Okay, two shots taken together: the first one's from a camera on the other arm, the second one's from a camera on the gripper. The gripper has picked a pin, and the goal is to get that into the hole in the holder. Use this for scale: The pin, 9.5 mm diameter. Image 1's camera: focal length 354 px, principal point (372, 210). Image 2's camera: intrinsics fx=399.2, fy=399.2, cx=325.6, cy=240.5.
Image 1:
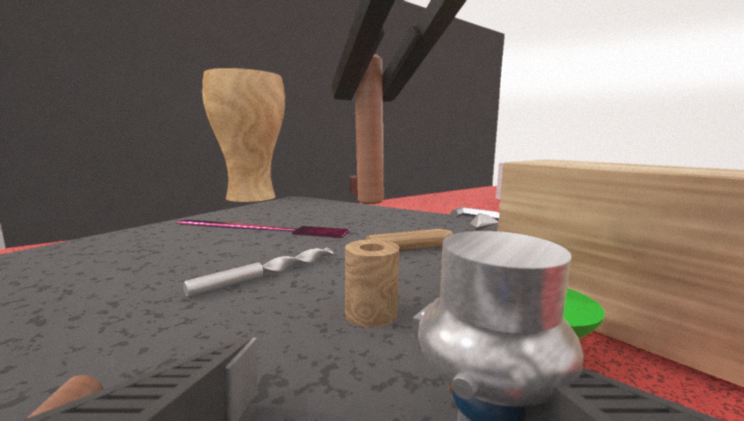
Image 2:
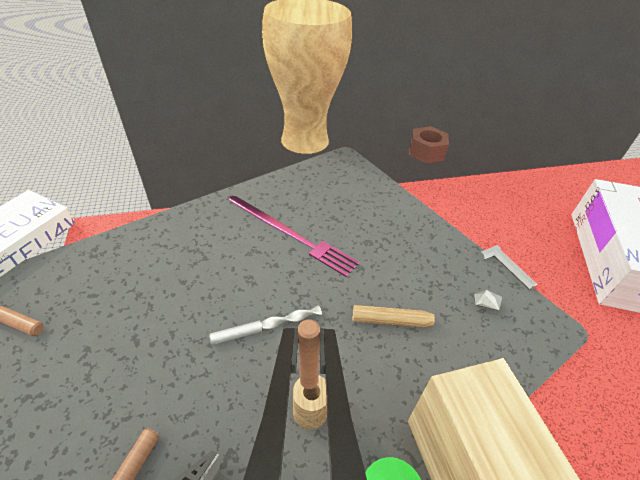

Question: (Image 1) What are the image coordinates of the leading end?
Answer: (370, 202)

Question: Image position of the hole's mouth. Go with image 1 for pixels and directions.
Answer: (372, 247)

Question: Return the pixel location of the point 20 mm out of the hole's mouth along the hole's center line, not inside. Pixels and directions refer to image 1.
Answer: (372, 196)

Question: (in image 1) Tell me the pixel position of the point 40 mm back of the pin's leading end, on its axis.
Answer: (368, 88)

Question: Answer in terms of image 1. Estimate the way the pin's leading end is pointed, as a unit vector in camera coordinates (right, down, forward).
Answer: [0.02, 0.98, 0.21]

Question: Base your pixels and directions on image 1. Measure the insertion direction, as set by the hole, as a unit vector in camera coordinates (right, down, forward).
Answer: [-0.01, 0.98, 0.20]

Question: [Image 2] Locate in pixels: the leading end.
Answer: (309, 381)

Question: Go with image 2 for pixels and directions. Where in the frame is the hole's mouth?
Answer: (311, 391)

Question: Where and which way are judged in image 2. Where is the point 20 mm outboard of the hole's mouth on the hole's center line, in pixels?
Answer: (313, 375)

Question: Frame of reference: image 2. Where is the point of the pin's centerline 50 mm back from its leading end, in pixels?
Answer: (308, 328)

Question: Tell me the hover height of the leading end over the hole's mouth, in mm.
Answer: 18 mm

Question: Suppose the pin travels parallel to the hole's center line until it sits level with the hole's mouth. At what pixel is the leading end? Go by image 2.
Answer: (308, 396)

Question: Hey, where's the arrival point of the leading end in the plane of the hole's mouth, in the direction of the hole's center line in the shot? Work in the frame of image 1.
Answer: (370, 249)

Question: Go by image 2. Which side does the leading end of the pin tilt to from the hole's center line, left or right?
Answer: Right

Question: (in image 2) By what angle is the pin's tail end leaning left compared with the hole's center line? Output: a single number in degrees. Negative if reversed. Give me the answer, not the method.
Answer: 2

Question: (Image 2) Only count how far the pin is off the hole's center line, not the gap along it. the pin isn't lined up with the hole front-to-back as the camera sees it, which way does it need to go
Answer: back, away from the camera

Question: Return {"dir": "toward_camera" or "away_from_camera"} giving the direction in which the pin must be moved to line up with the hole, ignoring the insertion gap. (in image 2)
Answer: {"dir": "away_from_camera"}
